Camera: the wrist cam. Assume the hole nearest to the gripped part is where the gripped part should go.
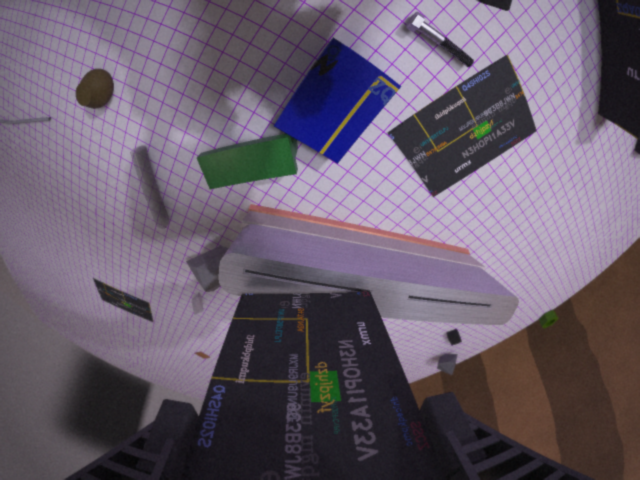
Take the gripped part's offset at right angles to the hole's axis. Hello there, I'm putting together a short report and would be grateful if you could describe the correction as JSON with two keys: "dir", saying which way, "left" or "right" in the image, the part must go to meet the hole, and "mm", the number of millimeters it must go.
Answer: {"dir": "right", "mm": 1.3}
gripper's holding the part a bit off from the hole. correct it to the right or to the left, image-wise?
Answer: to the right
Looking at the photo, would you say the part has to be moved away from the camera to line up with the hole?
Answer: No
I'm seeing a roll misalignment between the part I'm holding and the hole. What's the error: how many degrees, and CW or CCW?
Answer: 12° CCW
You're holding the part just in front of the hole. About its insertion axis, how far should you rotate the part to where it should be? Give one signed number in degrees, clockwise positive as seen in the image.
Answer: +12°
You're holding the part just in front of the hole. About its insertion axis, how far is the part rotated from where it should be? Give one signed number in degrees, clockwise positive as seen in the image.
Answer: -12°
